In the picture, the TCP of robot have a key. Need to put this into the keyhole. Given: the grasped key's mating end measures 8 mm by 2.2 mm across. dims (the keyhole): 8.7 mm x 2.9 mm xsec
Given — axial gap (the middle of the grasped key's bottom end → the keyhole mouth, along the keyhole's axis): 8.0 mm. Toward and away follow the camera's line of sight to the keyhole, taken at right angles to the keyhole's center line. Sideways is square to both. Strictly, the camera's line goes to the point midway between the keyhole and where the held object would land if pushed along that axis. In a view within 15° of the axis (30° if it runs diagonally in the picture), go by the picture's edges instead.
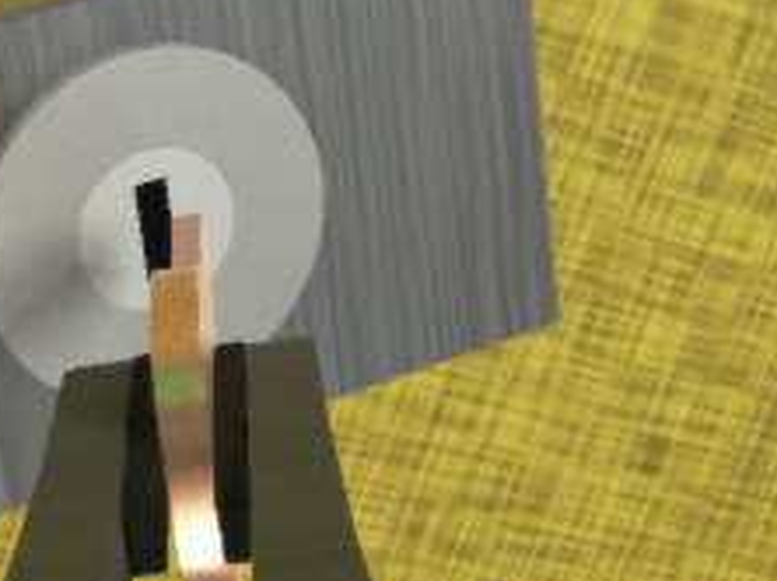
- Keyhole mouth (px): [156, 229]
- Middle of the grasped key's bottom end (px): [193, 246]
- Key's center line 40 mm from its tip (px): [198, 499]
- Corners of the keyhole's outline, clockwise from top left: [133, 185], [165, 176], [179, 271], [147, 281]
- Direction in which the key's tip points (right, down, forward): [0.00, -0.30, 0.95]
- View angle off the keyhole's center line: 30.8°
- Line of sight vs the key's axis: 23.5°
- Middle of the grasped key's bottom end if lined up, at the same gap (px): [196, 261]
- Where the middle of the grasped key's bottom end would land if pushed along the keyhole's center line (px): [153, 214]

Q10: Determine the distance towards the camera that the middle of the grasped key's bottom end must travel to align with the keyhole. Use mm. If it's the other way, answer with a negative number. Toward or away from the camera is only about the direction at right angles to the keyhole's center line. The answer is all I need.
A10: -1.1

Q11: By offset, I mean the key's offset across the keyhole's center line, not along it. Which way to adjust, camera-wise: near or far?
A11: Far.

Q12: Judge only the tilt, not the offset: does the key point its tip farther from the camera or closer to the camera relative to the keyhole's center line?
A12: Farther

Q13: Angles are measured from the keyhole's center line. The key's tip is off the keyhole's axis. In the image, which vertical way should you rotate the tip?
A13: Down

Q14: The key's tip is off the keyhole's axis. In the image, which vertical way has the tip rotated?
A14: Up
